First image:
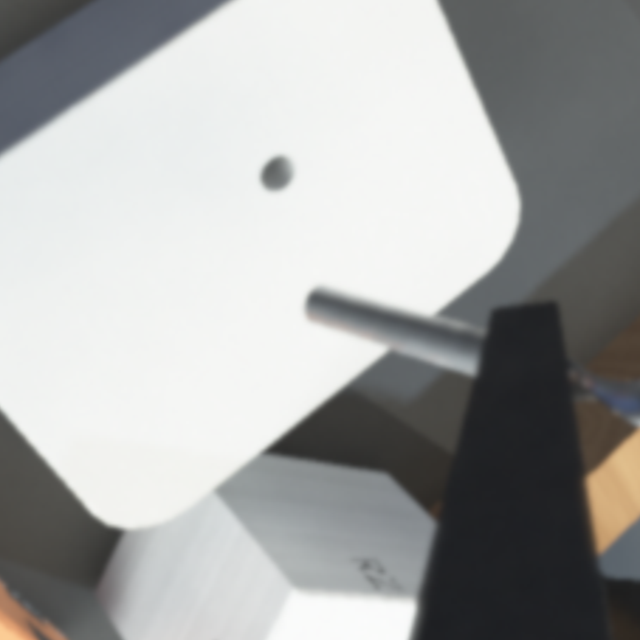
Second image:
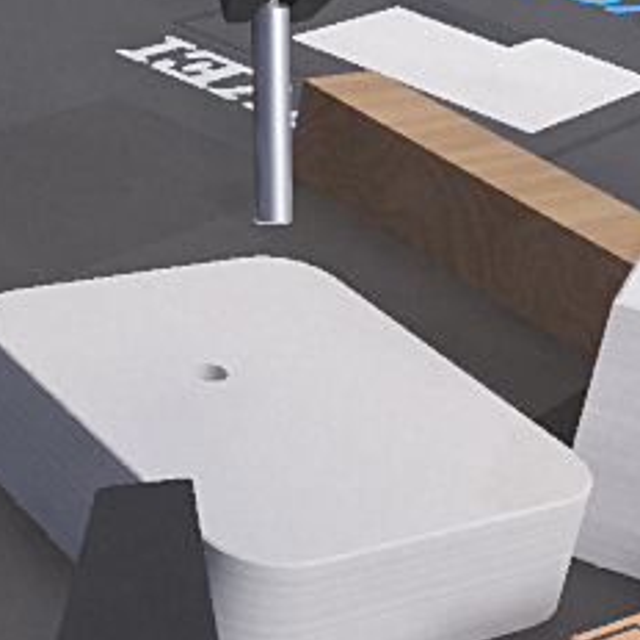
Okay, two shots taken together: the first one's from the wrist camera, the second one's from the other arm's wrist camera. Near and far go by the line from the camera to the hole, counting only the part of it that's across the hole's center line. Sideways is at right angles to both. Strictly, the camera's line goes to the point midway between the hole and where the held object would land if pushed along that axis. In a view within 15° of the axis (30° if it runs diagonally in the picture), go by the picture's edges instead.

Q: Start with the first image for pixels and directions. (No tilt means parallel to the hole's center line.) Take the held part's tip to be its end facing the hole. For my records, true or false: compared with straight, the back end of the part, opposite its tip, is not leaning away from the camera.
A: False
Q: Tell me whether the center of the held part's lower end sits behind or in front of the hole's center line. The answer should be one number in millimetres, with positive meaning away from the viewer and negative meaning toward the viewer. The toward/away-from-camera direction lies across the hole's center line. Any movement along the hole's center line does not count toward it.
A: -4
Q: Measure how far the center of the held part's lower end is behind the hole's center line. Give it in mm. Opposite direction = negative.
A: -4
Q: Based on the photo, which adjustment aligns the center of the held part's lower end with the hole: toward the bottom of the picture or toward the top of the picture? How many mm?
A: up, 8 mm
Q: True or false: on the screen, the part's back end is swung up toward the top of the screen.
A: True
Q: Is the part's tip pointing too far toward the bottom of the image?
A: Yes
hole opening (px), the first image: (277, 173)
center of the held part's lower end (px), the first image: (314, 302)
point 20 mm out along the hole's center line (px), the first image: (365, 244)
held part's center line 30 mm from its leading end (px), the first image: (557, 375)
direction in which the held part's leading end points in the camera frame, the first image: [-0.82, -0.19, 0.54]
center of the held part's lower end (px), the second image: (273, 223)
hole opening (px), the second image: (209, 372)
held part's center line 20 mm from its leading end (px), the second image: (270, 47)
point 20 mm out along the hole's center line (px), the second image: (235, 226)
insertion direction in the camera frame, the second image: [-0.15, 0.87, 0.46]
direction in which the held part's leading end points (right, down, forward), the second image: [0.03, 0.98, 0.18]
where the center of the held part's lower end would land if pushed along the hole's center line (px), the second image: (238, 408)
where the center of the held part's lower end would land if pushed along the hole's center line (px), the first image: (210, 207)
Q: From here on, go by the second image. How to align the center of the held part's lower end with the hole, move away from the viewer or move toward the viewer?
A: away
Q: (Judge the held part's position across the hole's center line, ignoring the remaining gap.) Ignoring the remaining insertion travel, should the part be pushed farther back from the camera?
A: Yes.
